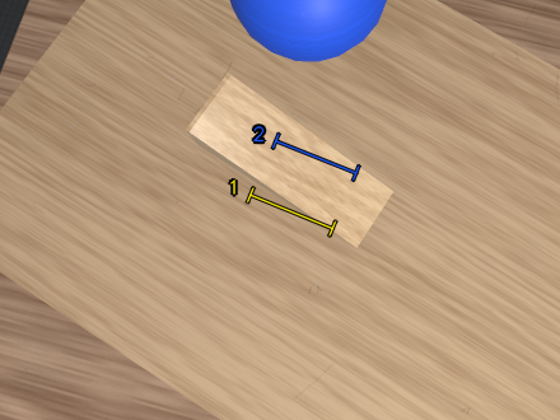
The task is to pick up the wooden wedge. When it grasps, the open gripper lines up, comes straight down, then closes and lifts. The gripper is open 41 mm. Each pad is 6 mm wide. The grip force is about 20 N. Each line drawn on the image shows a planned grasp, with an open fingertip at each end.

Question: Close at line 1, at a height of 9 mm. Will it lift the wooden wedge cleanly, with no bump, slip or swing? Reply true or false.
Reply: false
